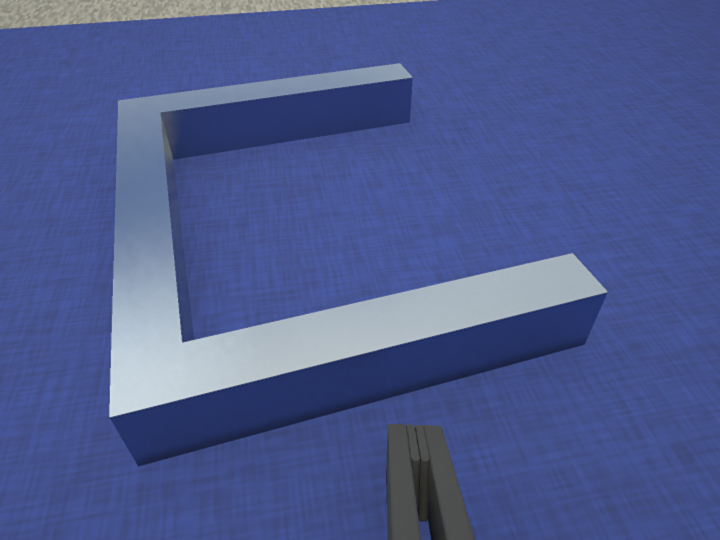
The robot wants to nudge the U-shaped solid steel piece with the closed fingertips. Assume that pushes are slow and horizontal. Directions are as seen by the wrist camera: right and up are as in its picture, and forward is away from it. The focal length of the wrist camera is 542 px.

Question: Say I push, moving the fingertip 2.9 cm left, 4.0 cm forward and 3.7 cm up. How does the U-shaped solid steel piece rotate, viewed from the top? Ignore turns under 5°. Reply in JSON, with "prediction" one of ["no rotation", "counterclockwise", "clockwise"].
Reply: {"prediction": "no rotation"}

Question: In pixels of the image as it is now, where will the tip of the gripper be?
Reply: [309, 291]
